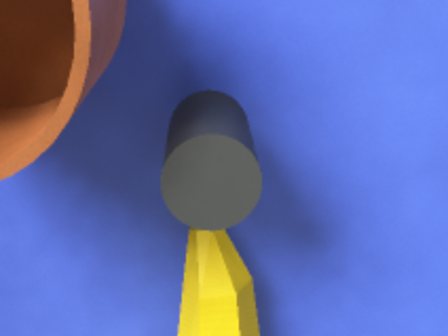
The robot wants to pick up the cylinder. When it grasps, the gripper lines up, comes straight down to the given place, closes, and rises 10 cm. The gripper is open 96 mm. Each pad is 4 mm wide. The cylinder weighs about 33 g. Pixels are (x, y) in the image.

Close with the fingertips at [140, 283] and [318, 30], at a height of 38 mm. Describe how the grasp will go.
It's held firmly, and lifts cleanly.
